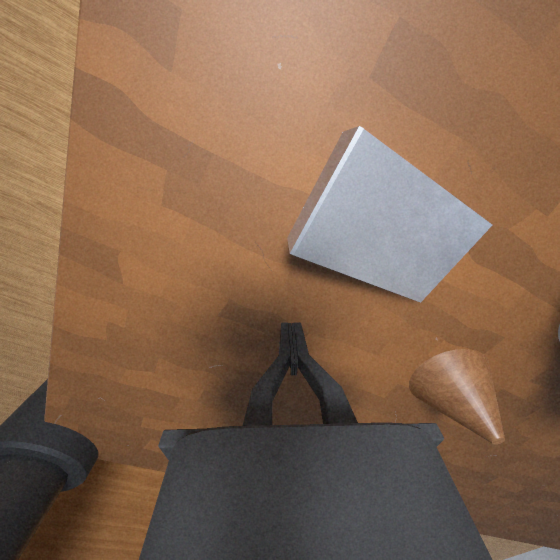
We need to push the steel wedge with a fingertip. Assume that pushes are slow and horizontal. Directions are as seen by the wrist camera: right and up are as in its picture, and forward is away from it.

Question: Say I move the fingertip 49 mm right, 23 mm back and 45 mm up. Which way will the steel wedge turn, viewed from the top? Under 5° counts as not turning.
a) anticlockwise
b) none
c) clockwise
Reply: a

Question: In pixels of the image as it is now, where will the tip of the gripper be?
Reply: (384, 252)
